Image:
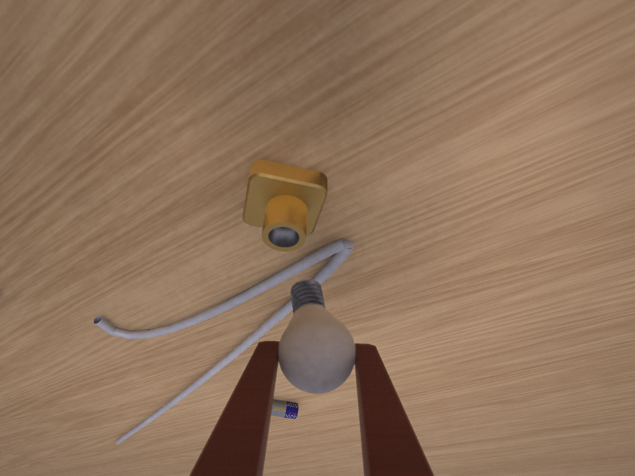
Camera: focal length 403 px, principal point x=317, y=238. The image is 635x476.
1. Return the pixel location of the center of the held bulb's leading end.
x=305, y=288

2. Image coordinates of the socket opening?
x=283, y=237

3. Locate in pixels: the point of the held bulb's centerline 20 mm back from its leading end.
x=313, y=334

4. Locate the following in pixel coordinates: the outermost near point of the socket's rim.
x=284, y=226

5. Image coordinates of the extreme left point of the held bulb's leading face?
x=290, y=289

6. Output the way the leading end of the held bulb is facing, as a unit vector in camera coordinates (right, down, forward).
[-0.16, -0.69, 0.71]

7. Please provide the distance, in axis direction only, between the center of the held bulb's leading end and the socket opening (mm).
24

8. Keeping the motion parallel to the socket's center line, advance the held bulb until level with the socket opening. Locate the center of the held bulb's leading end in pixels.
x=308, y=240

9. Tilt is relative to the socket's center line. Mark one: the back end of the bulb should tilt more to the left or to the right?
left

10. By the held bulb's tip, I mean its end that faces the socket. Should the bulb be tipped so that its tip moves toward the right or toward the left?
Its tip should move toward the right.

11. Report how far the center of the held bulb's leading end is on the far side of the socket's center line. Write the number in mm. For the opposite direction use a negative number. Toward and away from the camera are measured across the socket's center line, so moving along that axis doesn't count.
1

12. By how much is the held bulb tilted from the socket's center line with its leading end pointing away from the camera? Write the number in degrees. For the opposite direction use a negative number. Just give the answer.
5.8
